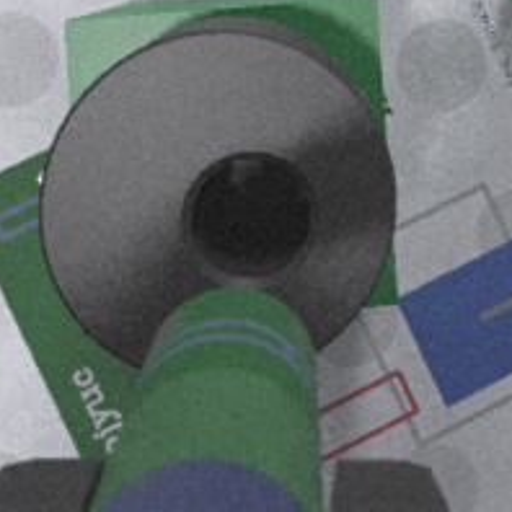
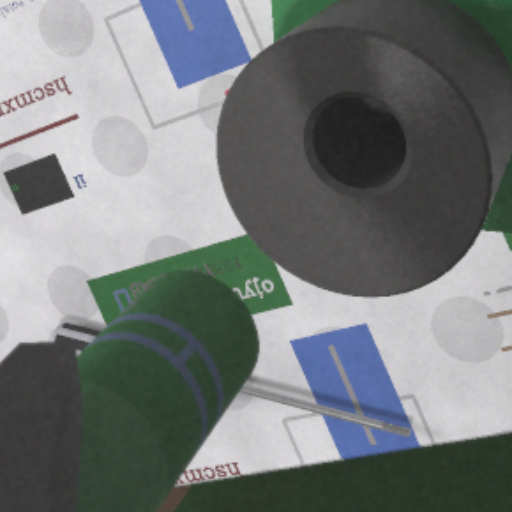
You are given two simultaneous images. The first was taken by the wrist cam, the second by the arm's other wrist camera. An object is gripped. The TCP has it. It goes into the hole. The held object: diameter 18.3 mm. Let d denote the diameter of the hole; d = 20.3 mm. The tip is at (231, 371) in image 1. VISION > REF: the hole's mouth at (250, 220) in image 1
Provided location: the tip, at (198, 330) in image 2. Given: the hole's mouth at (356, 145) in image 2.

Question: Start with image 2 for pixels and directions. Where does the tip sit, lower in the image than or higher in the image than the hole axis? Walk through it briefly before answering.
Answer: Tip at (198, 330), hole at (356, 145)
Gap along the axis ≈ 79.3 mm
Pushed straight in, it lands at (356, 142)
Its miss has a component of 3.5 px up in the image
Scale that way ≈ 4.51 px/mm
Offset = 3.5 / 4.51 = 0.8 mm
So: Higher
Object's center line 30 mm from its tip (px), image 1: (214, 486)
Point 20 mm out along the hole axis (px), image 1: (245, 247)
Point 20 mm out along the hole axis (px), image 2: (328, 180)
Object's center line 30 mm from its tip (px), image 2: (83, 467)
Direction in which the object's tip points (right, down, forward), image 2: [0.39, -0.22, 0.89]
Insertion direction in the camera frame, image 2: [0.39, -0.22, 0.89]
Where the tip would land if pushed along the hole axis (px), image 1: (255, 220)
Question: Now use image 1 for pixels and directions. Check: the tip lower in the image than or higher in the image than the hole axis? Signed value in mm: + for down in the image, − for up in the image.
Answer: 0.0
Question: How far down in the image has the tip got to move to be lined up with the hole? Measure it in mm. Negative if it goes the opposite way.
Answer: 0.0
